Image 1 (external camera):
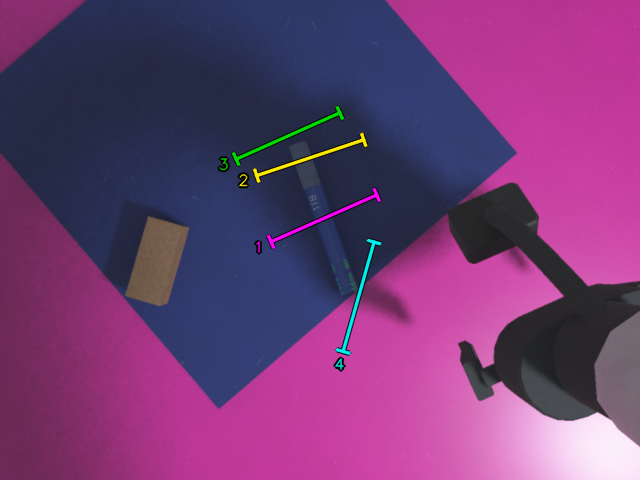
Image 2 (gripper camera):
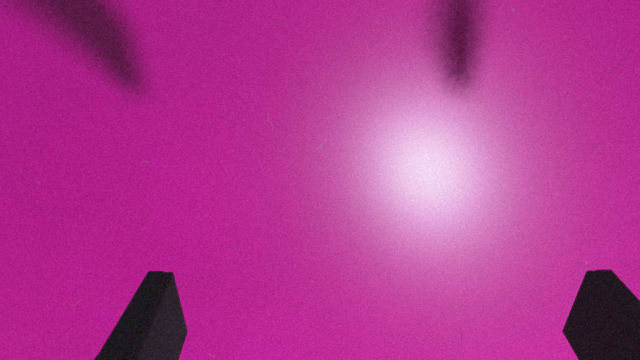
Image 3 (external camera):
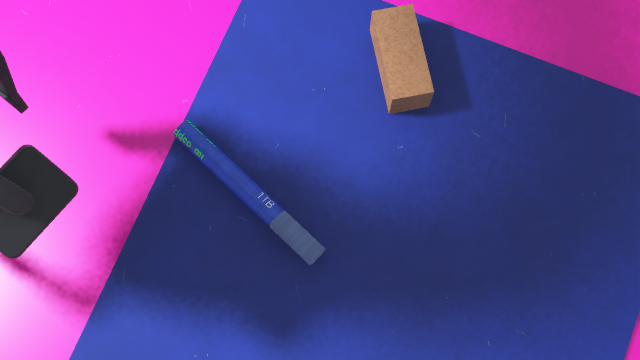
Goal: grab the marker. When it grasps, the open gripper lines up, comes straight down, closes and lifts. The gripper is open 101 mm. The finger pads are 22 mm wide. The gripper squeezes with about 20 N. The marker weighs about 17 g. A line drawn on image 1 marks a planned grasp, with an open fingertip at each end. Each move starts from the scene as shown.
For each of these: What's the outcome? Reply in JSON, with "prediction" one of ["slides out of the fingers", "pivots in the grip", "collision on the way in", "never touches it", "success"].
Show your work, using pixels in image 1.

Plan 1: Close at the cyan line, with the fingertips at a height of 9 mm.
Open fingertips: [343, 351] and [374, 242]
Way in: clear.
The fingers overlap it by 7 mm from their tips.
They meet a corner or a slope.
That's too steep for friction to hold.
Answer: {"prediction": "slides out of the fingers"}

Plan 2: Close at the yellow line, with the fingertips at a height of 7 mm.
Open fingertips: [256, 175] and [363, 139]
Way in: clear.
The fingers overlap it by 10 mm from their tips.
Width at the pads: 16 mm
Once gripped, the pads press on it head-on.
Weight: about 17 g
Center of mass: [323, 218], 55 mm horizontally from the middle of where it's gripped
The pads can hold that.
Answer: {"prediction": "success"}
